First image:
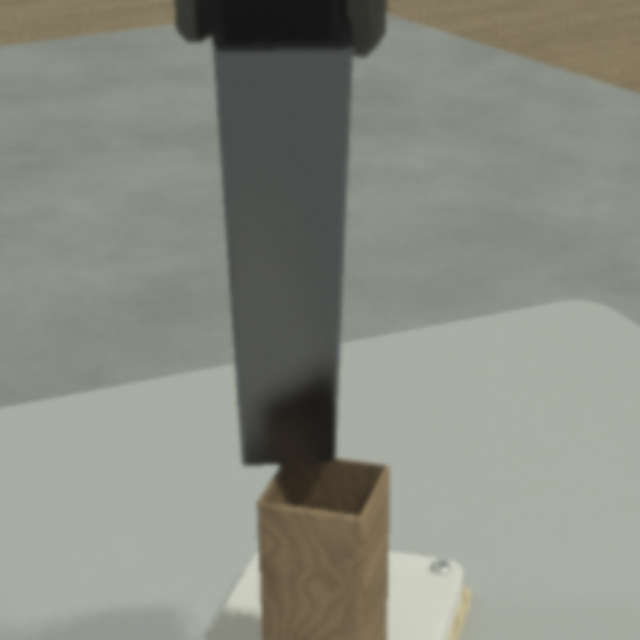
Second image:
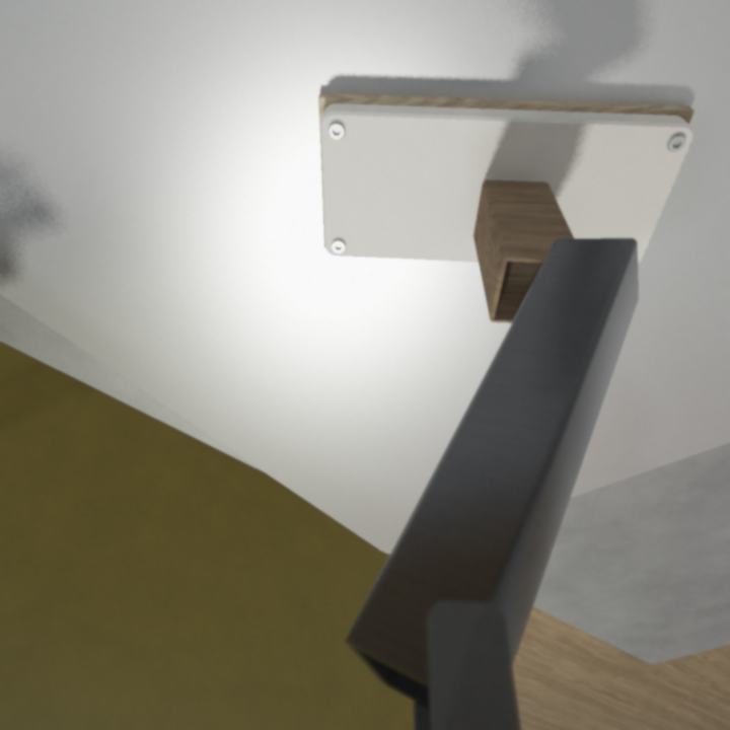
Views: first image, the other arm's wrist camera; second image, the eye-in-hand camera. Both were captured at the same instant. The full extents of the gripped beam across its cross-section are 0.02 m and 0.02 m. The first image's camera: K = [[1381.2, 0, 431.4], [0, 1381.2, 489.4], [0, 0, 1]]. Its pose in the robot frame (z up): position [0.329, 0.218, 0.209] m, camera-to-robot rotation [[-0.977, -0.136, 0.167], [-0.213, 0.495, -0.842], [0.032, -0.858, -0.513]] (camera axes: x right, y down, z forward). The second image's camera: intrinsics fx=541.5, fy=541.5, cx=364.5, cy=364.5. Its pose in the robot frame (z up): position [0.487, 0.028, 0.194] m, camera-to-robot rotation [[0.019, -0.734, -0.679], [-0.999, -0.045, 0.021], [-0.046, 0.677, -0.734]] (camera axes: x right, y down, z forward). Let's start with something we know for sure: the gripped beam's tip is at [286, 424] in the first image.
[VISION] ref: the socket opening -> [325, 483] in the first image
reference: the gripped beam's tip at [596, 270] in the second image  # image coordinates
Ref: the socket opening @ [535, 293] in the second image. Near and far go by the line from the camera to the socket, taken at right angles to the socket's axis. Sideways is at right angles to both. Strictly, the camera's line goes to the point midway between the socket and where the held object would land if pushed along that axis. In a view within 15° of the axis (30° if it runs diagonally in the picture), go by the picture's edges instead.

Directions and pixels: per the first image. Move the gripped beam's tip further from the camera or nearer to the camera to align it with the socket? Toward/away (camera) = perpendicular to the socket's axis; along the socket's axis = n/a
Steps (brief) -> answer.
The first image: tip at [286, 424], socket at [325, 483]
The second image: tip at [596, 270], socket at [535, 293]
Let g be the gap along the axis, d the offset away from the first image's camera, and s the offset to the right in the first image
s ≈ -7.9 mm
In the first image it looks 12.6 mm out along the axis: 0.86 g + 0.51 d + 0.01 s = 12.6
In the second image it looks 16.1 mm across the axis (right is positive): 0.99 d - 0.16 s = 16.1
Solving: g = 5.9 mm, d = 15.0 mm
=> Nearer
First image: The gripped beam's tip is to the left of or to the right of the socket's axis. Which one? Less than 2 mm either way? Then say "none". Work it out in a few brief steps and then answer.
Tip at [286, 424], socket at [325, 483]
Gap along the axis ≈ 5.8 mm
Pushed straight in, it lands at [286, 448]
Its miss has a component of 37.6 px to the left
Scale that way ≈ 4.79 px/mm
Offset = 37.6 / 4.79 = 7.8 mm
=> Left
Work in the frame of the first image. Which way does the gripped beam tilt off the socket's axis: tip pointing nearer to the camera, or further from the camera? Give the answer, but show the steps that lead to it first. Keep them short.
If it were straight, the gripped beam would be seen about 62° from end-on
It's seen about 34° from end-on
Its back end leans 62 - 34 = 28° nearer to the camera, so its tip points further from the camera
=> Further
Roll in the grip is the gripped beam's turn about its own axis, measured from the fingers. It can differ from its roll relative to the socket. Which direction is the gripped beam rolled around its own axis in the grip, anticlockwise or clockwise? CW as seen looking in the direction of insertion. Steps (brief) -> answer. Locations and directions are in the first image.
Across its tip, its midline runs from [238, 427] to [333, 422]
Square in the fingers, that would run from [240, 414] to [332, 434]
So it's rolled about 19° anticlockwise
=> Anticlockwise
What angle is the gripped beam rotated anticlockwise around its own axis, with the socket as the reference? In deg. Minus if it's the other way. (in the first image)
21
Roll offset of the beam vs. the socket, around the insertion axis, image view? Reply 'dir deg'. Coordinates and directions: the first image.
ccw 21
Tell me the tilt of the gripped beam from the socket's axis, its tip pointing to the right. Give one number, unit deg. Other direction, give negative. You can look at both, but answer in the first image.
-1
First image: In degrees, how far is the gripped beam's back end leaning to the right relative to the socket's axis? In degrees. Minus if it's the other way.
1
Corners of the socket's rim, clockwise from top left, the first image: [292, 453], [385, 466], [360, 516], [261, 501]
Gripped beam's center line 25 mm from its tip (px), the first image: [285, 353]
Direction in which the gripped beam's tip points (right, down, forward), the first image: [-0.08, 0.52, 0.85]
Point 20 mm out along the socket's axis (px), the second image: [550, 338]
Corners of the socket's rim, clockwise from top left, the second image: [506, 261], [582, 264], [562, 323], [493, 320]
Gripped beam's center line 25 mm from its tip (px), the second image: [569, 333]
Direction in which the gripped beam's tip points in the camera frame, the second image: [0.49, -0.69, 0.54]
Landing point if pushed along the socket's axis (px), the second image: [590, 258]
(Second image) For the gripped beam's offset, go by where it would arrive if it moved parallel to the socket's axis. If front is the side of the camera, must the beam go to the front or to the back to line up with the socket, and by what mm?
To the back, 4.0 mm.
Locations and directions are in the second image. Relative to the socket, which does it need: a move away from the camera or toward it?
away
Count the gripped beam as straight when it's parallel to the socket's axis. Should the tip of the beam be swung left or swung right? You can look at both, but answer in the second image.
It should be swung left.
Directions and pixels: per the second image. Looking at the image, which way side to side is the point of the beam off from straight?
Right
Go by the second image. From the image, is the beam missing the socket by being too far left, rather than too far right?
No
